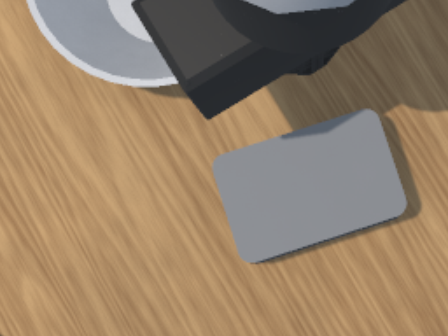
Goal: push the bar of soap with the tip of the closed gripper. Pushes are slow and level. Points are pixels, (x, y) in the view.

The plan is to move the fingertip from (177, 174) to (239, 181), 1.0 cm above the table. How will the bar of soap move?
It slides along with almost no turn.
